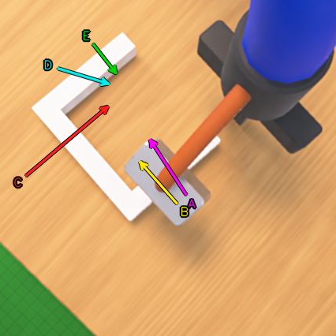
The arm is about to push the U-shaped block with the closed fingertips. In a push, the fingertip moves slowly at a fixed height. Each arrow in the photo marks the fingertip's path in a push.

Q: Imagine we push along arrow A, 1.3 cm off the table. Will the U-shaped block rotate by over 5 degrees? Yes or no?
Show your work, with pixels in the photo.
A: The push goes from [186, 194] to [150, 140].
In the photo, it goes mostly up.
The center of mass is at [115, 136].
The push's line passes right of the center of mass.
Pushing up, right of the center of mass, turns it counterclockwise.
Answer: Yes
